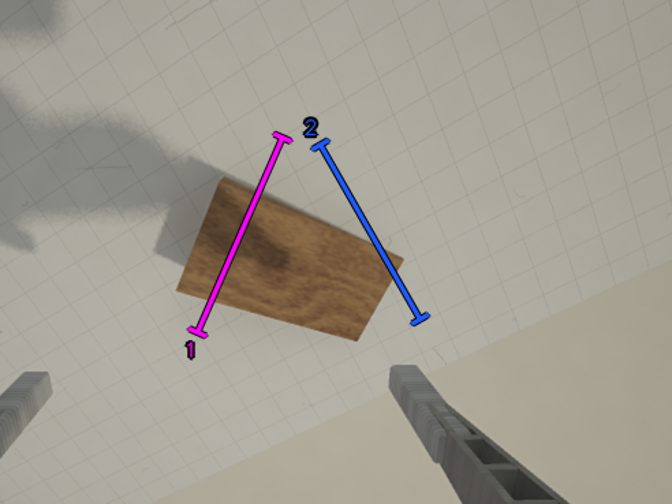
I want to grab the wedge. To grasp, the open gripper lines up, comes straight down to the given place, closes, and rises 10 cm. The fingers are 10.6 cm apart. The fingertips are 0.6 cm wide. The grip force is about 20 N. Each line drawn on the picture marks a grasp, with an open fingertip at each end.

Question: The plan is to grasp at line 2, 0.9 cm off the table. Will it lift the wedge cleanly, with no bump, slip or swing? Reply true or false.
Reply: false
